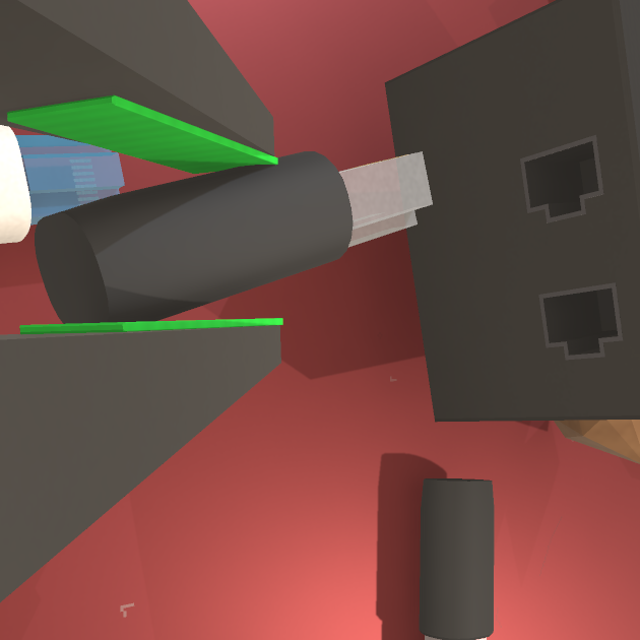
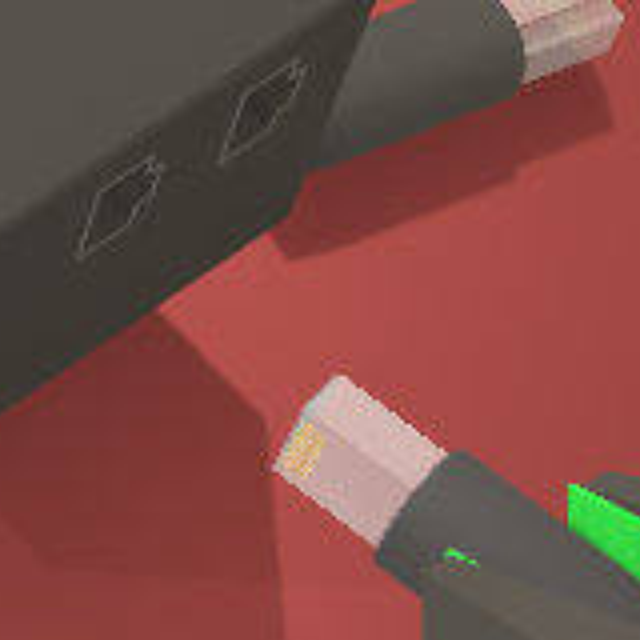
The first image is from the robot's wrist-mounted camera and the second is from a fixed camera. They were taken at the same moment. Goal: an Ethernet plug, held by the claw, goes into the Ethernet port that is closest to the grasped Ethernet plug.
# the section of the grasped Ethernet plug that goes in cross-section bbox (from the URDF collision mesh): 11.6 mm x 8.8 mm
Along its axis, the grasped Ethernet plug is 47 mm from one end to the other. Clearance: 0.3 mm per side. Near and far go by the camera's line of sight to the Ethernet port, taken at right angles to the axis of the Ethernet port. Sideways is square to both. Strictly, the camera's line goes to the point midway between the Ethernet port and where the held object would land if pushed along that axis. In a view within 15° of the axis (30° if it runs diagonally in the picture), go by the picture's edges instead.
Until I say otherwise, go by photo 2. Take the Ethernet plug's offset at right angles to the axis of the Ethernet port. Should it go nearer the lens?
Yes
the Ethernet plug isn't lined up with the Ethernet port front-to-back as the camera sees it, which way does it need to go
forward, toward the camera
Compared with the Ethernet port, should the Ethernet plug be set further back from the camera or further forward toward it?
Further forward
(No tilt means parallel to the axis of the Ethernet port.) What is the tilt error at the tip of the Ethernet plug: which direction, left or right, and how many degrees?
Left, 8°
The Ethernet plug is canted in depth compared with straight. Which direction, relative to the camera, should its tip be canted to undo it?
Away from the camera
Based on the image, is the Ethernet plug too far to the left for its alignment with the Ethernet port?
Yes
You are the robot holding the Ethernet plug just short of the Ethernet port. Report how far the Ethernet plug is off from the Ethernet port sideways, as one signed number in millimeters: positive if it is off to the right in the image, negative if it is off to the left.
-1.5 mm
